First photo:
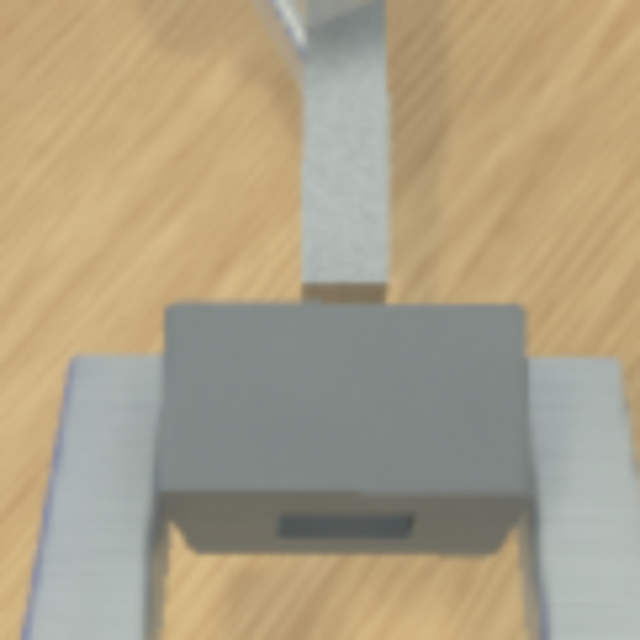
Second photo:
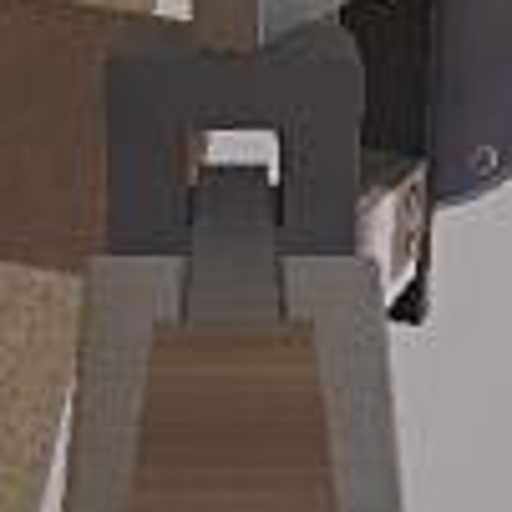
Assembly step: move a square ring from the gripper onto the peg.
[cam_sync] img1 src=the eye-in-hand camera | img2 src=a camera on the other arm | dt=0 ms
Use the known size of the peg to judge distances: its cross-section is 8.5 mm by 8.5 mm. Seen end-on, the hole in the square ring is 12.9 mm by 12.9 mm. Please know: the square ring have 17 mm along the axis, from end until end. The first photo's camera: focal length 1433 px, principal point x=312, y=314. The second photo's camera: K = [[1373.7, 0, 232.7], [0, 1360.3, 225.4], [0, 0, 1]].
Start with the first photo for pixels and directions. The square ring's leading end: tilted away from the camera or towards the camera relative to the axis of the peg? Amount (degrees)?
0.0 deg

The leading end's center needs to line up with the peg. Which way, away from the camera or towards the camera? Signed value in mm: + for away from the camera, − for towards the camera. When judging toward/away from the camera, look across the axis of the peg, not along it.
0.0

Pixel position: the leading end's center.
x=344, y=355

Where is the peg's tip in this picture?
x=344, y=297

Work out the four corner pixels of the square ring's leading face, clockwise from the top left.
x=162, y=300, x=527, y=302, x=491, y=400, x=197, y=398

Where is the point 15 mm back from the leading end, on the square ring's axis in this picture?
x=343, y=508

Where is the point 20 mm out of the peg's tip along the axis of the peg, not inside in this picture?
x=343, y=496

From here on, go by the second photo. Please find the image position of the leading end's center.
x=233, y=178

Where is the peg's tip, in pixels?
x=233, y=194

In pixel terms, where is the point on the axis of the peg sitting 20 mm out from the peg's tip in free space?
x=233, y=146

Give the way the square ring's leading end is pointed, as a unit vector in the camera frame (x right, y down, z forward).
[0.00, 0.35, -0.94]

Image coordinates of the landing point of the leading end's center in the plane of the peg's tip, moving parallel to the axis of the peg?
x=233, y=194

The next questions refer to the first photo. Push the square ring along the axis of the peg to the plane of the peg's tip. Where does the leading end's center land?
x=344, y=297
